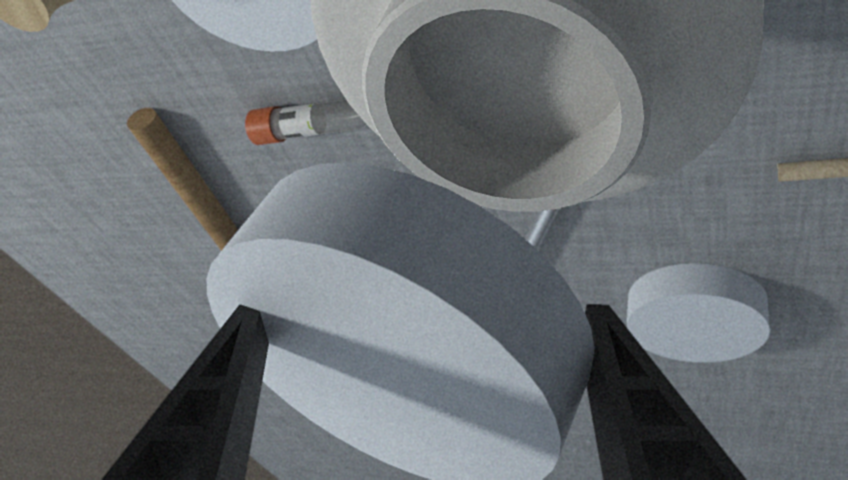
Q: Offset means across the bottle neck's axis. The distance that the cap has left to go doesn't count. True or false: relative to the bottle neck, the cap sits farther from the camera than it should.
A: True
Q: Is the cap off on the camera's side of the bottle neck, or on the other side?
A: the other side
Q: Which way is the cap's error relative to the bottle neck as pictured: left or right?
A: Left
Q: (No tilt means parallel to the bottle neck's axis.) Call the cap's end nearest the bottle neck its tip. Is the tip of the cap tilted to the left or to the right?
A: The tip is tilted to the right.
